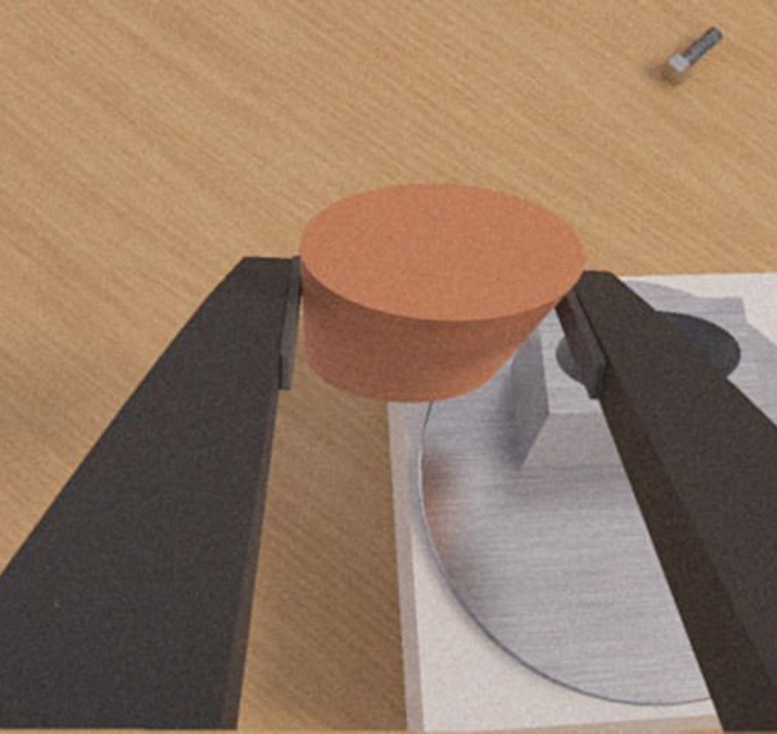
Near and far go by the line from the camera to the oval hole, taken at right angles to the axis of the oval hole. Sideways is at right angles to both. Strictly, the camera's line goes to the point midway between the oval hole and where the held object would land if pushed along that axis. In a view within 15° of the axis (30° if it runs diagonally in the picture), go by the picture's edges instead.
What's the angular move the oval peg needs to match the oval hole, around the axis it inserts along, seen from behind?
4 degrees counterclockwise
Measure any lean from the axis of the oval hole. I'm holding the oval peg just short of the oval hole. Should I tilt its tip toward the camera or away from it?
Toward the camera.
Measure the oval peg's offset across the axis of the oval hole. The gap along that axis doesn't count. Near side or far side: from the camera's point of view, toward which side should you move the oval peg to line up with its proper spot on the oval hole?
Far side
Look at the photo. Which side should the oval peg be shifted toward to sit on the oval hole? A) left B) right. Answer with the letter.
B
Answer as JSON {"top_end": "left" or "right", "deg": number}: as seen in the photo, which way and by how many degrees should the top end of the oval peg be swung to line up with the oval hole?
{"top_end": "left", "deg": 5}
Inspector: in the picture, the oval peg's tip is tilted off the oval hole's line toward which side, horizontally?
Left
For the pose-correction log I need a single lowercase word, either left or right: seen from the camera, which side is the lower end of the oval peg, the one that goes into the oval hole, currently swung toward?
left
